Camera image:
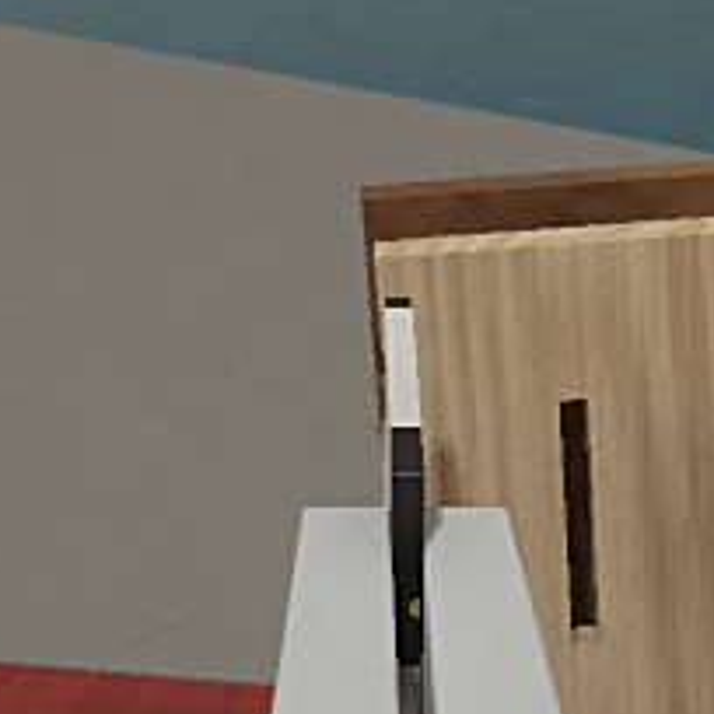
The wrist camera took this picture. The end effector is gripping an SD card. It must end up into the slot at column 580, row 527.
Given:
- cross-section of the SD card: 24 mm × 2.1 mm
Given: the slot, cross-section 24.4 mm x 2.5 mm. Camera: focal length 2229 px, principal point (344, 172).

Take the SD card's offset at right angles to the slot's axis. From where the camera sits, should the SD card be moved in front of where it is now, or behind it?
behind

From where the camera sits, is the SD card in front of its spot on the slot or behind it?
in front

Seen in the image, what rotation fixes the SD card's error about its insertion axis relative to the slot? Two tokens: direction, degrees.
anticlockwise 5

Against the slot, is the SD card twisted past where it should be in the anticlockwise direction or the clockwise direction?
clockwise

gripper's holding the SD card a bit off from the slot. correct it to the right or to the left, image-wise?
to the right

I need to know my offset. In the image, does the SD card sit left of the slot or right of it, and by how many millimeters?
Left of it, 14.2 mm

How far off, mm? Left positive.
14.2 mm
